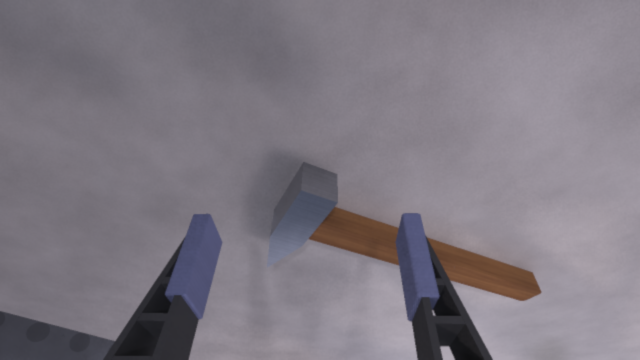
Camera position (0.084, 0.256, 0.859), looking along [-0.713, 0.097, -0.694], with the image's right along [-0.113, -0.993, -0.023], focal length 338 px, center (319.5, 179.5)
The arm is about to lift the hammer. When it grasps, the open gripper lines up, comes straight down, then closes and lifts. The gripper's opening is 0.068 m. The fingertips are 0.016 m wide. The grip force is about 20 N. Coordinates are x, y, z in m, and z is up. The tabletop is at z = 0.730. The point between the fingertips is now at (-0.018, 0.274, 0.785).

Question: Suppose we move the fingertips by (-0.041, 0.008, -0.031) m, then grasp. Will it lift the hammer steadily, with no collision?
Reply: No

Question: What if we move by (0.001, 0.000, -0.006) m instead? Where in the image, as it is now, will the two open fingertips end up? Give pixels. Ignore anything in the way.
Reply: (219, 214) and (396, 214)

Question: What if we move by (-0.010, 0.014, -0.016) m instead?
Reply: (201, 213) and (357, 212)
